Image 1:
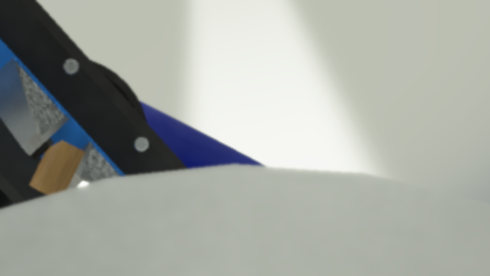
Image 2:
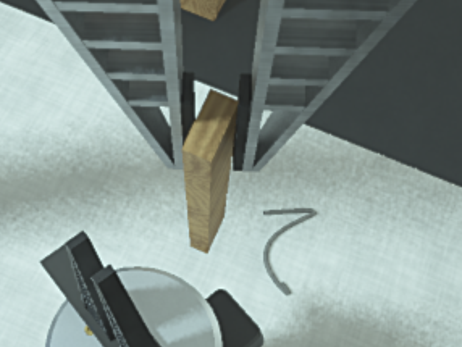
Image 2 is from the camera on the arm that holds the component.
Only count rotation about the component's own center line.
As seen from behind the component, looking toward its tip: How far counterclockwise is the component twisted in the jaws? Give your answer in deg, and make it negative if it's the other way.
-22
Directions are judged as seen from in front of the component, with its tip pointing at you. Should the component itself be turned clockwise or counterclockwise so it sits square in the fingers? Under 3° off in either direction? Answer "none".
clockwise
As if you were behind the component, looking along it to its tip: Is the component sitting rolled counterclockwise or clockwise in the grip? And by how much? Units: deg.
22° clockwise
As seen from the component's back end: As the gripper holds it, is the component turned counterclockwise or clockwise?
clockwise
